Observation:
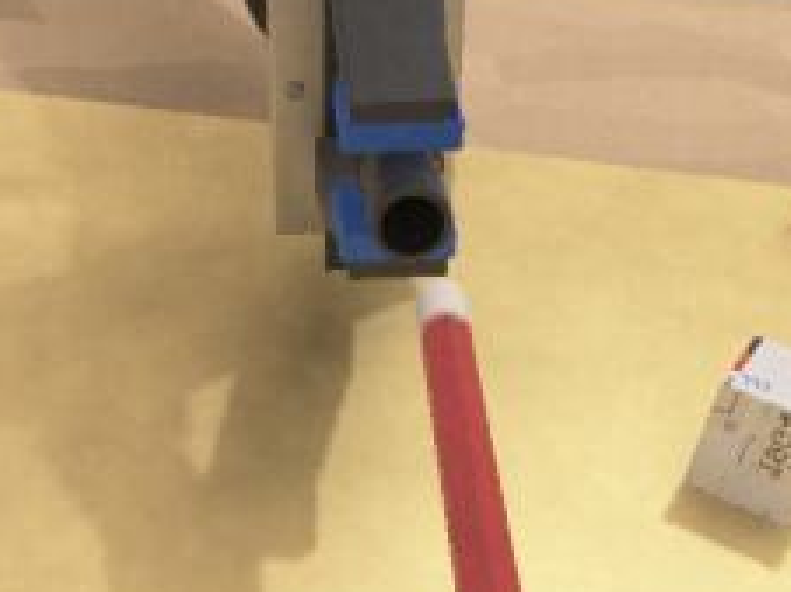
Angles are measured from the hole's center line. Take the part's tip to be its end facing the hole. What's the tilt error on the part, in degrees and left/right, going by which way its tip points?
2° right
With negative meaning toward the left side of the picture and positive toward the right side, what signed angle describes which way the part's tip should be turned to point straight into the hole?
-2°
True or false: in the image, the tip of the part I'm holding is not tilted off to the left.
True
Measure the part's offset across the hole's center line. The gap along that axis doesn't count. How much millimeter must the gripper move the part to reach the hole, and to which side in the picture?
1.7 mm to the left
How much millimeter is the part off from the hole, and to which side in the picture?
1.7 mm to the right
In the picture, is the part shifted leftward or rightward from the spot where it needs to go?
It's shifted rightward.
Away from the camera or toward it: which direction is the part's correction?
Away from the camera.
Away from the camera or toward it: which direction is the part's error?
Toward the camera.
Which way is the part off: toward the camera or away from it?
Toward the camera, 1.1 mm.
